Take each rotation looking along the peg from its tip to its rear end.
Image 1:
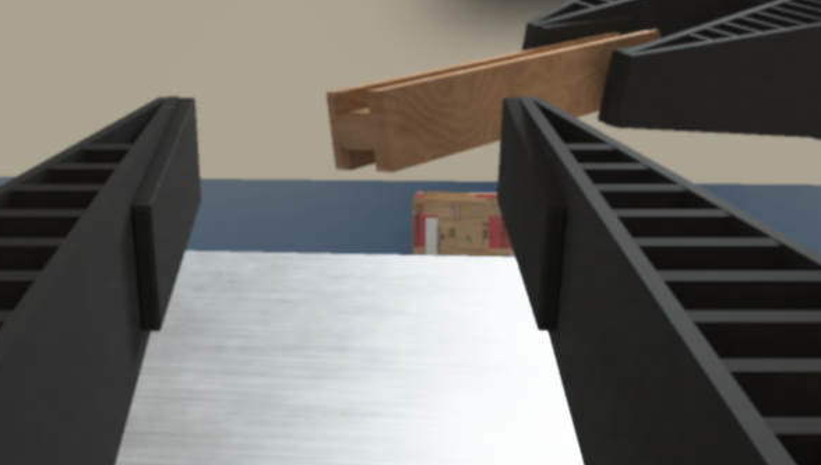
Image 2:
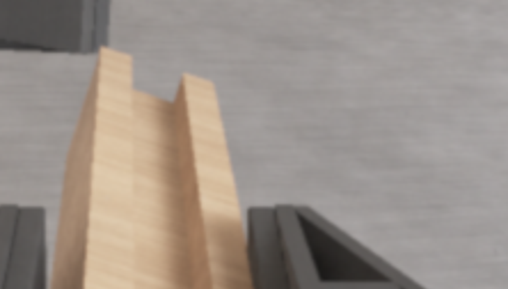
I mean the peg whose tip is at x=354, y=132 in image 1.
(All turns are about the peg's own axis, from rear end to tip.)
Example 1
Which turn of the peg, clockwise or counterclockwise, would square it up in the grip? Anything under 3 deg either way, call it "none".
Clockwise

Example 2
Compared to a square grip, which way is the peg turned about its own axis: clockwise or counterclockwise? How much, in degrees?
Counterclockwise, 18 deg
